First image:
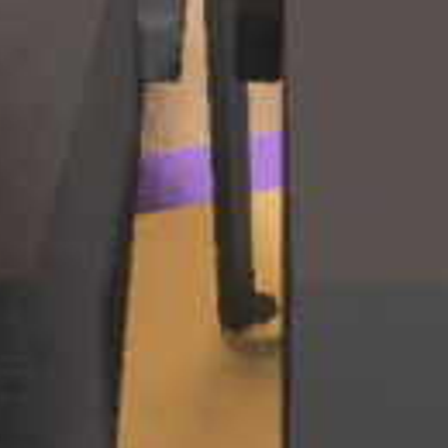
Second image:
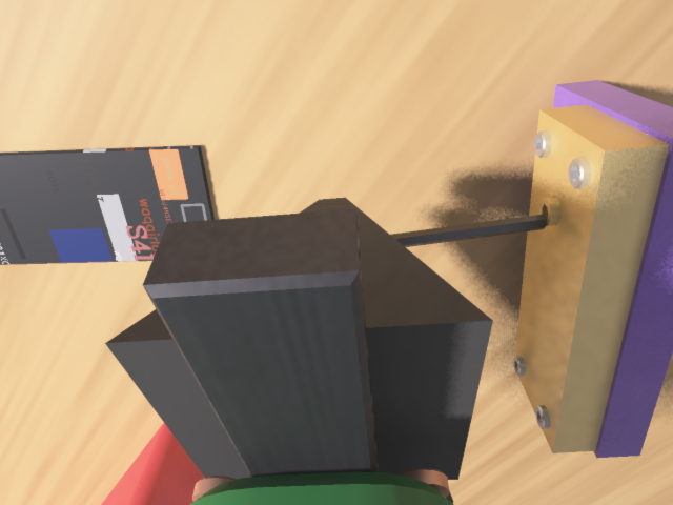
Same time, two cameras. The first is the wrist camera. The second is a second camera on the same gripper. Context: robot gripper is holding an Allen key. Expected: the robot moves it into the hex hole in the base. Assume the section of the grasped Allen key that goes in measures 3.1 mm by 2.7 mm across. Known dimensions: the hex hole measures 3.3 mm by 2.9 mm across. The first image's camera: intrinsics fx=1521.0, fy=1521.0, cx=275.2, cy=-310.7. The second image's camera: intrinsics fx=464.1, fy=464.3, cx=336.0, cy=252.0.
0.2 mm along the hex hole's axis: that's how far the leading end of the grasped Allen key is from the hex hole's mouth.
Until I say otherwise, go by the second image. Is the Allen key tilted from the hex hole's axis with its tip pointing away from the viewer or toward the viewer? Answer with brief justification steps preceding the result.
If it were straight, the Allen key would be seen about 70° from end-on
It's seen about 68° from end-on
Its tail end leans 70 - 68 = 2° toward the viewer, so its tip points away from the viewer
Final answer: away
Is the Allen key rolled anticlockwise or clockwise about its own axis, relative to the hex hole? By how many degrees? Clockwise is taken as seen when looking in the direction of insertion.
clockwise, 14 degrees
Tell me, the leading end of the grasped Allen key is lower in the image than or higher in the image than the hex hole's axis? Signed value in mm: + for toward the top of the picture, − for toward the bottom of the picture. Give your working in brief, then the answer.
Tip at (543, 221), hex hole at (544, 211)
Gap along the axis ≈ 0.2 mm
Pushed straight in, it lands at (545, 221)
Its miss has a component of 9.7 px toward the bottom of the picture
Scale that way ≈ 5.08 px/mm
Offset = 9.7 / 5.08 = 1.9 mm
Final answer: -1.9
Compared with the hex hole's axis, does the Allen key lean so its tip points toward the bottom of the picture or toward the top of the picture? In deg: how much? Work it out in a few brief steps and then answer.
Tip at (543, 221)
20 mm back along its center line: (442, 234)
If it were straight, that would be at (441, 230)
The difference has a component of 4.1 px toward the bottom of the picture
At about 5.01 px/mm, that's 4.1 / 5.01 = 0.8 mm
Its tail end leans asin(0.8 / 20) = 2° that way, so its tip points toward the top of the picture
Final answer: up, 2 degrees
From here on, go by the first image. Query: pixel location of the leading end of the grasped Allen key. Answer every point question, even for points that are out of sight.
(237, 317)
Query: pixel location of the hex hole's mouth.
(258, 307)
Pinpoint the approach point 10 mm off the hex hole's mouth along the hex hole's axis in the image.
(256, 207)
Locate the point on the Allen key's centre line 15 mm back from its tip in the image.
(231, 172)
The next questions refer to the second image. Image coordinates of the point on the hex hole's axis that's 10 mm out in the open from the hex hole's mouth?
(493, 216)
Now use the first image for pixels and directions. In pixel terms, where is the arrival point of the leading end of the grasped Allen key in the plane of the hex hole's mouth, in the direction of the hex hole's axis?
(237, 319)
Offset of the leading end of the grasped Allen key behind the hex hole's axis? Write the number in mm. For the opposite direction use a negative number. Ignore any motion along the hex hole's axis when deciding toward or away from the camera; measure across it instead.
-1.0
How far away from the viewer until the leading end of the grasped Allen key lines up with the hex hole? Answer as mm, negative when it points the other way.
1.0
